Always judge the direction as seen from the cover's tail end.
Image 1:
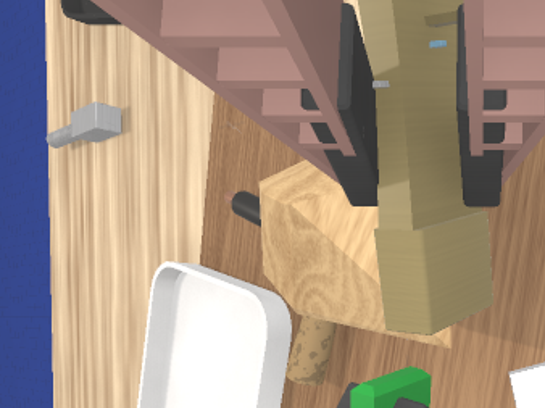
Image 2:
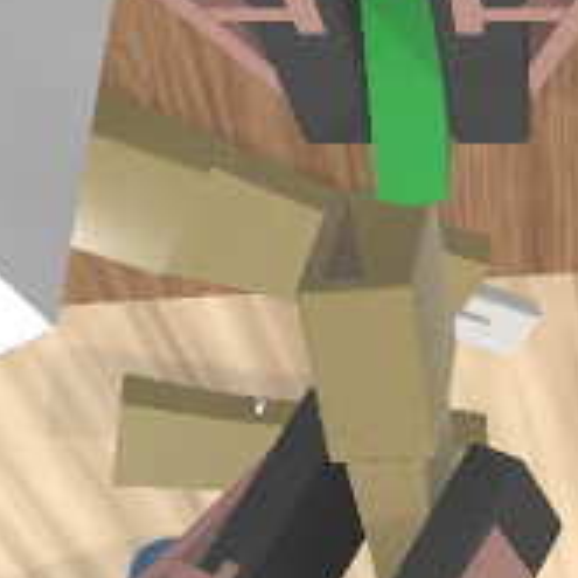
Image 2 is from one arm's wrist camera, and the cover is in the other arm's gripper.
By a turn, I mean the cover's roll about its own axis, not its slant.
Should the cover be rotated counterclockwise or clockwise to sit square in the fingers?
counterclockwise
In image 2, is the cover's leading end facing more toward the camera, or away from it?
toward
